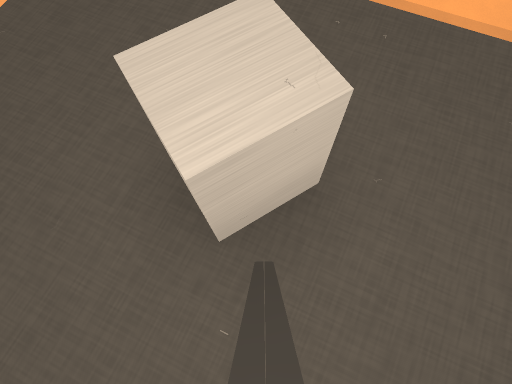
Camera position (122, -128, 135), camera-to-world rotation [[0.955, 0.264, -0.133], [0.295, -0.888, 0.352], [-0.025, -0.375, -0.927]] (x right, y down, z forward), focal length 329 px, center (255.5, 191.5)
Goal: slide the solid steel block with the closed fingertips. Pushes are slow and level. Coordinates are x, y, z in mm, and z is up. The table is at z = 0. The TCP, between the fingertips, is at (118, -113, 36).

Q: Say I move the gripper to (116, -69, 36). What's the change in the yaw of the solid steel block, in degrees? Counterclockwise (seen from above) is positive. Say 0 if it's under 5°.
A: 18

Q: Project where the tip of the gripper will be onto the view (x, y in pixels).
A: (296, 143)

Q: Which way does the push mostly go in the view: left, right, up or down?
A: up

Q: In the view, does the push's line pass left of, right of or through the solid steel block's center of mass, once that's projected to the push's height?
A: Right of it
